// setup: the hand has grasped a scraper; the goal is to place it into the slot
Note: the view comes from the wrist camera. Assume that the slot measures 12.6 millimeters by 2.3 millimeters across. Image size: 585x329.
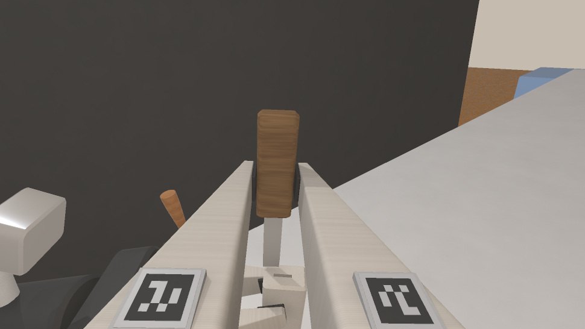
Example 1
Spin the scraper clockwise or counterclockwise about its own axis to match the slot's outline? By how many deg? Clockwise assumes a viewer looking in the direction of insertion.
clockwise, 3.5°
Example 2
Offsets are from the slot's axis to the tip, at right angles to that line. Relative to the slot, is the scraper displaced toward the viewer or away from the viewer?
Away from the viewer
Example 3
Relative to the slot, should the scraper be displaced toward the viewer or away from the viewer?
Toward the viewer
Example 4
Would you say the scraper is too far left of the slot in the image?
Yes
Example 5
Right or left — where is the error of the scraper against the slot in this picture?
Left
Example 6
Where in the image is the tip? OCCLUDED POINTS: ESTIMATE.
(270, 266)
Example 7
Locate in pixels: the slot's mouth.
(282, 275)
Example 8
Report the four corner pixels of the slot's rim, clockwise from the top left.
(273, 273), (292, 274), (292, 277), (273, 276)
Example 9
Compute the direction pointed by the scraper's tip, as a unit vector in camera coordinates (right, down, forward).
[-0.05, 0.87, 0.49]
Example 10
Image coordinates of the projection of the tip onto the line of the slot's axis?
(282, 274)
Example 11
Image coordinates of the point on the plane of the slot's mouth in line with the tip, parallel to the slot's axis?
(270, 267)
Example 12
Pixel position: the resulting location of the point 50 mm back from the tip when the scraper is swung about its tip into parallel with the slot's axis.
(273, 209)
